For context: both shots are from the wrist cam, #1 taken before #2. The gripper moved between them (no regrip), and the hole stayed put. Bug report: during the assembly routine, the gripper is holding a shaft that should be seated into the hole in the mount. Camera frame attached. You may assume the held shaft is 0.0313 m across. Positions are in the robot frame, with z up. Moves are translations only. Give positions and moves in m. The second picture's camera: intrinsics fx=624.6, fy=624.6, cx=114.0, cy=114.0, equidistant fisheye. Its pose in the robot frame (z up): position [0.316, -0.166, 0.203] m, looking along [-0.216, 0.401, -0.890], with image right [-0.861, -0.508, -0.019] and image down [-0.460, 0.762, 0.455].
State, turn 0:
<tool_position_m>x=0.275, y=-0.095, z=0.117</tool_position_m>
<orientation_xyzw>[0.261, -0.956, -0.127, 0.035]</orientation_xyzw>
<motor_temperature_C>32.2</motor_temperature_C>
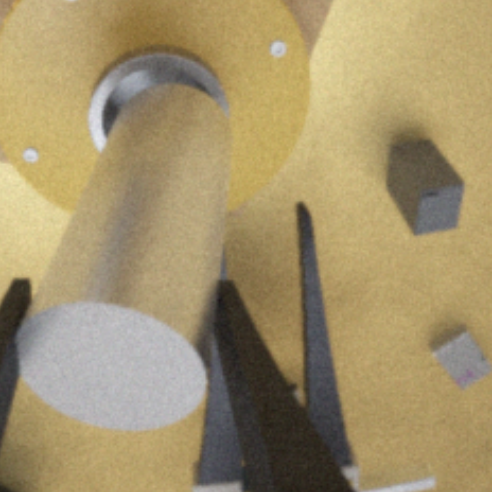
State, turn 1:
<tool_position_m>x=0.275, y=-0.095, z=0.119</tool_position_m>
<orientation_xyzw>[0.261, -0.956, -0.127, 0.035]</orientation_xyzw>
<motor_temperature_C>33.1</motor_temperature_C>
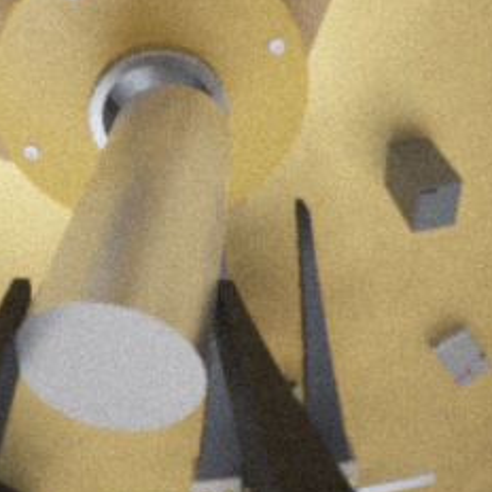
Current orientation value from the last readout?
[0.261, -0.956, -0.127, 0.035]
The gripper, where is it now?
x=0.275, y=-0.095, z=0.119
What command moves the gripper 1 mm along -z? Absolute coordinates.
x=0.275, y=-0.095, z=0.118
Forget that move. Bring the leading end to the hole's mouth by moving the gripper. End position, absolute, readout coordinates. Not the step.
x=0.278, y=-0.094, z=0.108
